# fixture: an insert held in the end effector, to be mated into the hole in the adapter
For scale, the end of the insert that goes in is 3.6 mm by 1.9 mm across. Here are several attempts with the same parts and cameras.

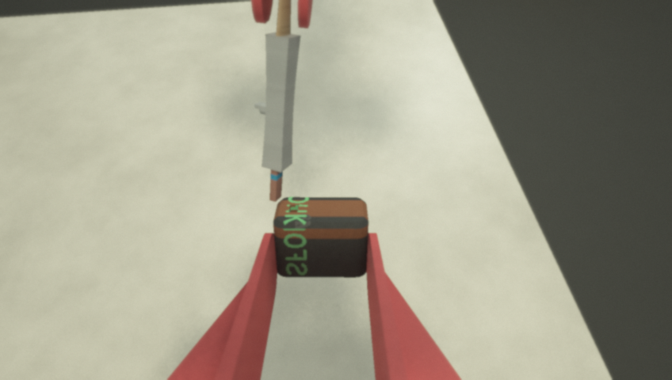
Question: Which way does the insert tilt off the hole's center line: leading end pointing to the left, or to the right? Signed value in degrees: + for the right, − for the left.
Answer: -6
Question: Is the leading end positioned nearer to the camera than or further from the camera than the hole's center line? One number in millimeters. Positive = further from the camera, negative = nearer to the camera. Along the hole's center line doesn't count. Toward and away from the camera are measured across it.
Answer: -4.0
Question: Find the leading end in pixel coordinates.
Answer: [275, 198]
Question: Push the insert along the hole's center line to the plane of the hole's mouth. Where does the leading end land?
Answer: [276, 216]

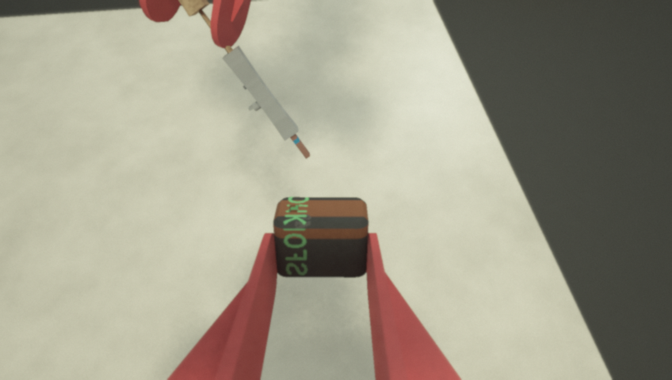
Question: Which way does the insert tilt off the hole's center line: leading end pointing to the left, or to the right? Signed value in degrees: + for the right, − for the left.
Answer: +33
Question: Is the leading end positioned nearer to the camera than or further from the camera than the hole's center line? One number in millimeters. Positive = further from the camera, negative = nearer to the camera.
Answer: +32.3
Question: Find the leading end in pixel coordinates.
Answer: [308, 155]
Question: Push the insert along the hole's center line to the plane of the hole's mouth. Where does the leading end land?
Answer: [308, 160]

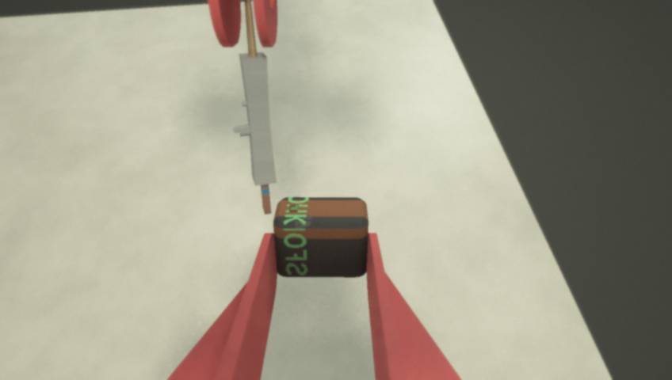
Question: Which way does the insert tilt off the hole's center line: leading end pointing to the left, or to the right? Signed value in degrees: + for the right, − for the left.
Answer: 0
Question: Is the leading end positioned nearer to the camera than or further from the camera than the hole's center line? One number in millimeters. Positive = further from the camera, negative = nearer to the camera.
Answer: -1.8
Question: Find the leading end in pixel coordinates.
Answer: [267, 211]
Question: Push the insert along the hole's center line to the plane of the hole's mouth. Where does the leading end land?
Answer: [267, 213]

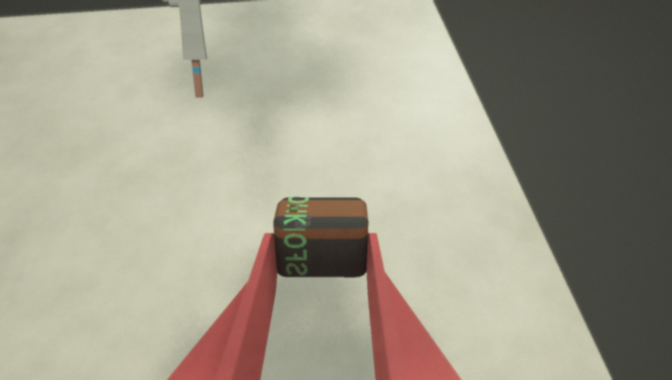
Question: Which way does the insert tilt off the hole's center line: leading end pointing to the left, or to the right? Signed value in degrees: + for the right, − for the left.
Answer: -2
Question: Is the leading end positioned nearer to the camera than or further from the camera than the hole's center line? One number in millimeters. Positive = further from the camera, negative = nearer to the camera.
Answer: +16.6
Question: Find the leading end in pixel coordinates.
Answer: [199, 97]
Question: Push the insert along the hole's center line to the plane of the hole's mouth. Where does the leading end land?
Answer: [214, 189]

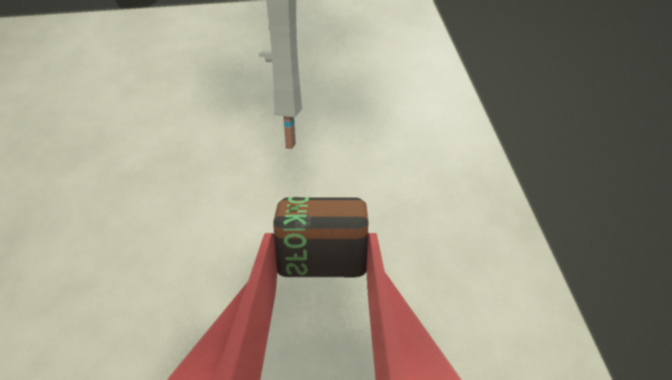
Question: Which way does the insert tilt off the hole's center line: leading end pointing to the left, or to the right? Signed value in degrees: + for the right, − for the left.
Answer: 0
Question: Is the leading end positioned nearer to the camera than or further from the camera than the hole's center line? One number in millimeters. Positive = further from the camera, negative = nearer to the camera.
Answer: +4.6
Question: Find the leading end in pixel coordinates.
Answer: [290, 146]
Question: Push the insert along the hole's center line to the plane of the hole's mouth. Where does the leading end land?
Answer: [293, 200]

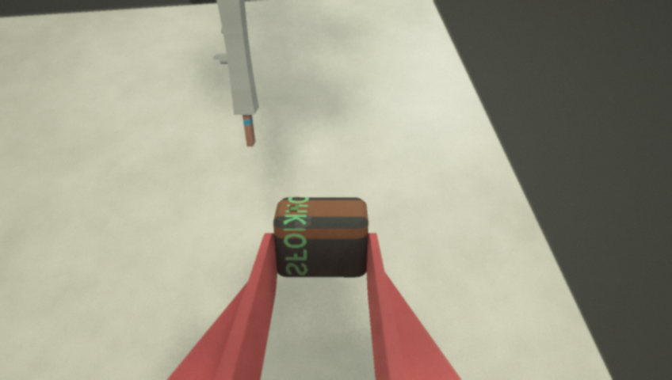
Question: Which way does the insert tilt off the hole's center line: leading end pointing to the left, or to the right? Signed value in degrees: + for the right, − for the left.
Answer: +2
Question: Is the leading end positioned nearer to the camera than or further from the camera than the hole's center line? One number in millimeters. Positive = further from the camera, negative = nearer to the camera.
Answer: +11.4
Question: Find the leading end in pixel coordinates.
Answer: [251, 144]
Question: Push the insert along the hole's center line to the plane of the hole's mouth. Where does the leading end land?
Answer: [256, 192]

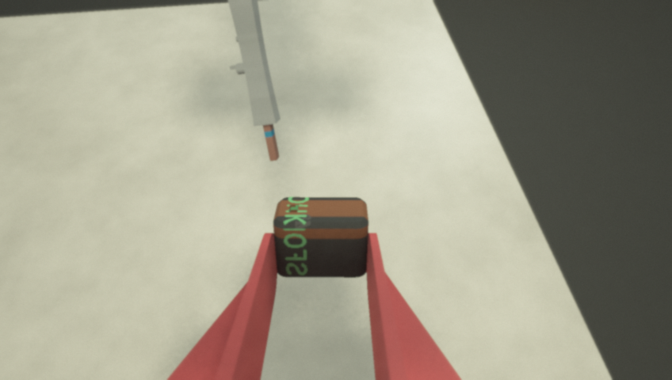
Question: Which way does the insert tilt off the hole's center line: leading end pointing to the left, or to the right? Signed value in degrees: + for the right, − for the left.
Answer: +7
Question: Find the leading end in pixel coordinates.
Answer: [274, 159]
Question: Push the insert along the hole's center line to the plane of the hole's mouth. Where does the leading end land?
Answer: [278, 208]

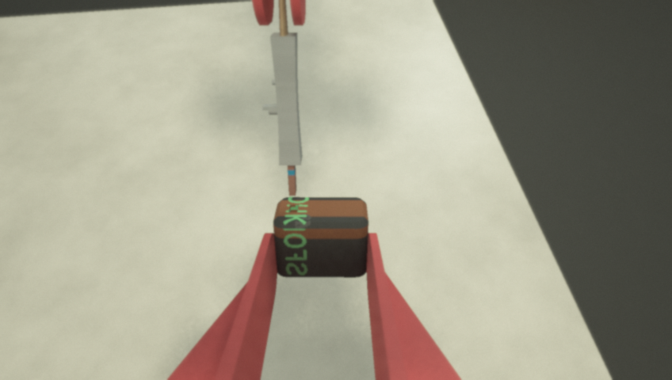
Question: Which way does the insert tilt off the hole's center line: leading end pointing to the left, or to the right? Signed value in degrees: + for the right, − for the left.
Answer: 0
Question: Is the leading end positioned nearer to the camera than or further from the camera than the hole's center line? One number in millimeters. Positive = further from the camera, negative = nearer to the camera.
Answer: 0.0
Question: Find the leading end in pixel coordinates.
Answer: [292, 192]
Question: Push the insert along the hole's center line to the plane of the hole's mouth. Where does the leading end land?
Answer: [293, 208]
